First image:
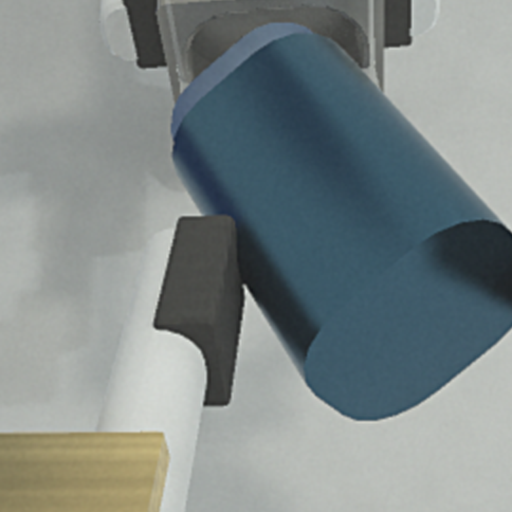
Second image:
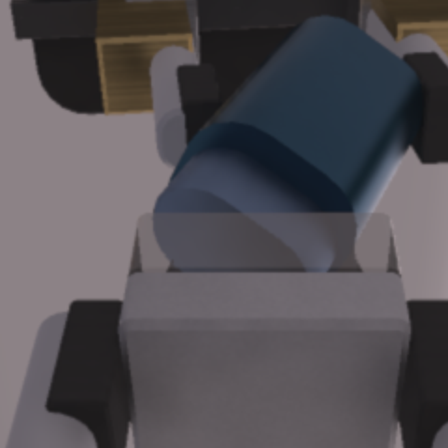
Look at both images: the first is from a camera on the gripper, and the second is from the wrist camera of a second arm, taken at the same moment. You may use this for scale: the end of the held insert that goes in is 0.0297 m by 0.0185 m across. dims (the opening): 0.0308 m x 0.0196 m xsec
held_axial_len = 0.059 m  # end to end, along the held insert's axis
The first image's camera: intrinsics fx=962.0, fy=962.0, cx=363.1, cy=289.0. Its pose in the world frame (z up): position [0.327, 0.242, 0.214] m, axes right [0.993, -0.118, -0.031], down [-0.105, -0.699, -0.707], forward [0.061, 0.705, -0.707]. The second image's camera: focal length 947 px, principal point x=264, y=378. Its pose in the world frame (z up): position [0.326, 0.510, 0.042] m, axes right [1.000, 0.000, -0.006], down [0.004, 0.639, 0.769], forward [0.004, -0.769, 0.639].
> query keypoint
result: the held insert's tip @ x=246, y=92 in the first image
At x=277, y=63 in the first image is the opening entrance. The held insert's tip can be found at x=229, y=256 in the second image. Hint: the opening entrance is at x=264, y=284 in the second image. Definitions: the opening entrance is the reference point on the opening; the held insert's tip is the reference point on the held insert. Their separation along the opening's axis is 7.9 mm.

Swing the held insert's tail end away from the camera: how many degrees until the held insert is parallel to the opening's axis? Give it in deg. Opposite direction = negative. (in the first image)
1
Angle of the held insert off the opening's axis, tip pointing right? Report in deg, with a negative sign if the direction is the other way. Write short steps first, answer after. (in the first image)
Tip at x=246, y=92
50 mm back along its center line: x=392, y=285
If it were straight, that would be at x=260, y=319
The difference has a component of 135.5 px right
At about 7.5 px/mm, that's 135.5 / 7.5 = 18.1 mm
Its tail end leans asin(18.1 / 50) = 21° that way, so its tip points left
=> -21
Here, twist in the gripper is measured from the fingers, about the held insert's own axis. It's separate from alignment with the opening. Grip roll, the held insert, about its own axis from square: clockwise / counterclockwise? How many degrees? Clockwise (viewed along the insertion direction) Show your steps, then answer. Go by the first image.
Across its tip, its midline runs from x=183, y=146 to x=310, y=37
Square in the fingers, that would run from x=167, y=117 to x=321, y=67
So it's rolled about 28° counterclockwise
=> counterclockwise, 28°
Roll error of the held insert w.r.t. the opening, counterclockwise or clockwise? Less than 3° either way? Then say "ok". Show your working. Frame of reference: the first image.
Across its tip, its midline runs from x=183, y=146 to x=310, y=37
Matched to the opening, that would run from x=167, y=117 to x=321, y=67
So it's rolled about 28° counterclockwise
=> counterclockwise
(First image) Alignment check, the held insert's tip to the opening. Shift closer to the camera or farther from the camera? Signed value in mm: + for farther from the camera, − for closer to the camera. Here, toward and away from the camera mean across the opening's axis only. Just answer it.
0.1
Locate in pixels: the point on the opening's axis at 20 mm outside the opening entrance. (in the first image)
x=284, y=136
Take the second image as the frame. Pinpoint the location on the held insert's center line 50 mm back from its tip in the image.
x=328, y=119
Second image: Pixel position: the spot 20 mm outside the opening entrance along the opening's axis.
x=264, y=213
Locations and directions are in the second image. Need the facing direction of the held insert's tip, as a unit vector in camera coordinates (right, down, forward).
[-0.36, 0.63, -0.69]
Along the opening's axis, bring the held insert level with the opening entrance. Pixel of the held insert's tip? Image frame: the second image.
x=228, y=286
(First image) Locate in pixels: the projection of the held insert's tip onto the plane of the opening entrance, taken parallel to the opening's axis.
x=244, y=64
